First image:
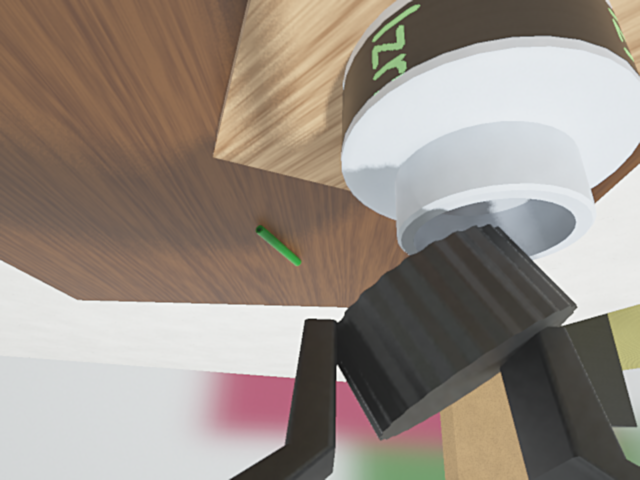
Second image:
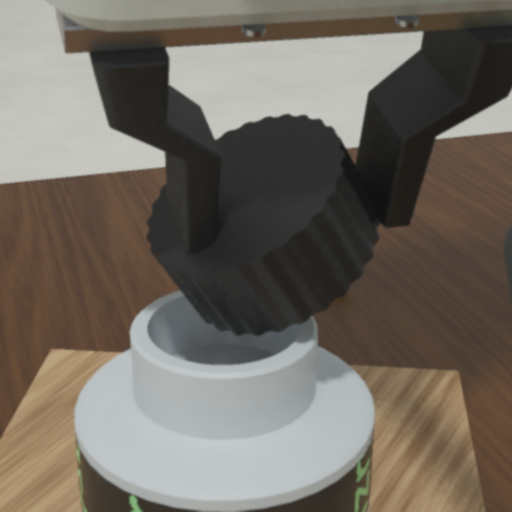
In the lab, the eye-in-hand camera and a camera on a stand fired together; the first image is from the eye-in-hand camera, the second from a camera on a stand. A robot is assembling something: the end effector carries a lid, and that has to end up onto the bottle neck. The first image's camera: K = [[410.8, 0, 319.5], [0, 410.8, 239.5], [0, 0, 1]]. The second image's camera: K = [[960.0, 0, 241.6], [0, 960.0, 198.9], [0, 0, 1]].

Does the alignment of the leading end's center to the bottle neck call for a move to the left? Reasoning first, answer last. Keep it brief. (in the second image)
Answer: Leading end at [282, 251], bottle neck at [224, 324]
Gap along the axis ≈ 14.7 mm
Pushed straight on, it lands at [281, 301]
Its miss has a component of 57.7 px to the right
Scale that way ≈ 3.8 px/mm
Offset = 57.7 / 3.8 = 15.2 mm
Final answer: Yes

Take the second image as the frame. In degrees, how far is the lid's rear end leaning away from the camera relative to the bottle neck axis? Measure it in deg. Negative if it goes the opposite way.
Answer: -19

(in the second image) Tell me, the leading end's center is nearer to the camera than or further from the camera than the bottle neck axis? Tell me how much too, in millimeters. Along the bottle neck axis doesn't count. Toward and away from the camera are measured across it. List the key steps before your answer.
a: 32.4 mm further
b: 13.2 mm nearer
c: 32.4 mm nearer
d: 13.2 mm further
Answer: The second image: leading end at [282, 251], bottle neck at [224, 324]
The first image: leading end at [417, 298], bottle neck at [490, 236]
Let g be the gap along the axis, d the offset away from the second image's camera, and s the offset to the right in the second image
s ≈ 15.2 mm
In the second image it looks 19.0 mm out along the axis: 0.87 g + 0.49 d - 0.02 s = 19.0
In the first image it looks -20.0 mm across the axis (right is positive): -0.63 d - 0.77 s = -20.0
Solving: g = 14.8 mm, d = 13.2 mm
Final answer: d

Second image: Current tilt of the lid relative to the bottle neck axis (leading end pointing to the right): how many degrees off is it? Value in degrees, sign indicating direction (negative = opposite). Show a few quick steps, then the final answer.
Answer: Leading end at [282, 251]
20 mm back along its center line: [248, 199]
If it were straight, that would be at [283, 180]
The difference has a component of 34.9 px to the left
At about 3.94 px/mm, that's 34.9 / 3.94 = 8.9 mm
Its rear end leans asin(8.9 / 20) = 26° that way, so its leading end points to the right
Final answer: 26
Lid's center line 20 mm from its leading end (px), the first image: [466, 362]
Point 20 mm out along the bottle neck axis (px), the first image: [501, 311]
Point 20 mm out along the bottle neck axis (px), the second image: [223, 254]
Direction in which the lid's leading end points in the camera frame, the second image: [0.45, 0.68, 0.58]
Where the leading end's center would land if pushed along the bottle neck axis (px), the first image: [414, 247]

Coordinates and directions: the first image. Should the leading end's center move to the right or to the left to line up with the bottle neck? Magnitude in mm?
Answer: Right, 19.9 mm

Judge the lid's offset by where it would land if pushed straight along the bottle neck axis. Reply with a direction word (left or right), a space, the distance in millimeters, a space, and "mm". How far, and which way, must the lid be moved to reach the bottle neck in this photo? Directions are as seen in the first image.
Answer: right 19.9 mm
